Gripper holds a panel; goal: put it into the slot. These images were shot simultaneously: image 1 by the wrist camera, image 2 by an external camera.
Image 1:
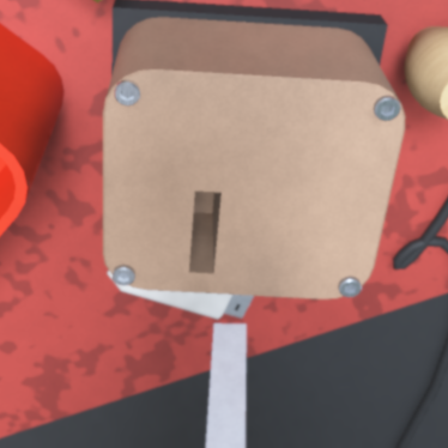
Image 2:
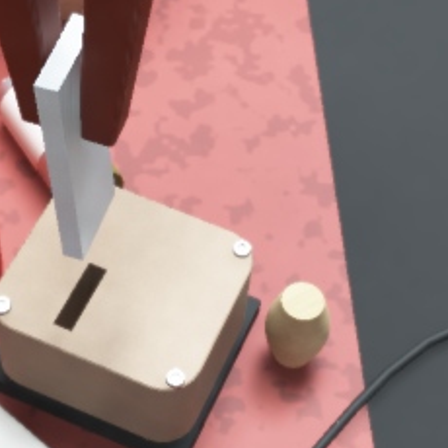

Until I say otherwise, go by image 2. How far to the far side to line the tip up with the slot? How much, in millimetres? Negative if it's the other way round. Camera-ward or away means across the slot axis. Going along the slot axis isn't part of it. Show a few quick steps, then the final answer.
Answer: Image 2: tip at (89, 224), slot at (80, 296)
Image 1: tip at (230, 370), slot at (204, 233)
Let g be the gap along the axis, d the offset away from image 2's camera, and s the offset to the right in image 2
s ≈ 3.6 mm
In image 2 it looks 19.8 mm out along the axis: 0.52 g + 0.86 d - 0.01 s = 19.8
In image 1 it looks 26.7 mm out along the axis: 0.57 g - 0.74 d - 0.34 s = 26.7
Solving: g = 44.2 mm, d = -3.7 mm
Answer: 3.7
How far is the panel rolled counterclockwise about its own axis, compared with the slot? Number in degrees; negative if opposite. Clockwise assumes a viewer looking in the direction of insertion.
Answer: 5
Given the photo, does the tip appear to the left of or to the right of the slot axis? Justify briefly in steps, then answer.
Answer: Tip at (89, 224), slot at (80, 296)
Gap along the axis ≈ 44.3 mm
Pushed straight in, it lands at (92, 305)
Its miss has a component of 11.9 px right
Scale that way ≈ 3.27 px/mm
Offset = 11.9 / 3.27 = 3.6 mm
Answer: Right
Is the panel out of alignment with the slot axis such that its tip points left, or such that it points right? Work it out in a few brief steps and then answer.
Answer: Tip at (89, 224)
50 mm back along its center line: (73, 107)
If it were straight, that would be at (84, 110)
The difference has a component of 11.6 px left
At about 4.07 px/mm, that's 11.6 / 4.07 = 2.9 mm
Its back end leans asin(2.9 / 50) = 3° that way, so its tip points right
Answer: Right
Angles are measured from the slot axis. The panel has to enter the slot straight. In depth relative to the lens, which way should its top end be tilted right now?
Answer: Toward the lens
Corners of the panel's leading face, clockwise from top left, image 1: (214, 322), (246, 323), (245, 414), (216, 413)
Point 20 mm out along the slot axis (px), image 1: (205, 285)
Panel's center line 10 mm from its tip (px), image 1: (229, 410)
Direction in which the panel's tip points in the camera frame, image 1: [0.06, -0.48, 0.87]
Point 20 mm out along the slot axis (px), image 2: (78, 261)
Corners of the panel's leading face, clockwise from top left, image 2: (95, 189), (115, 194), (83, 261), (63, 255)
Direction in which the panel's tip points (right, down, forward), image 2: [-0.01, 0.59, 0.81]
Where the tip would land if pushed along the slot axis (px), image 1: (223, 238)
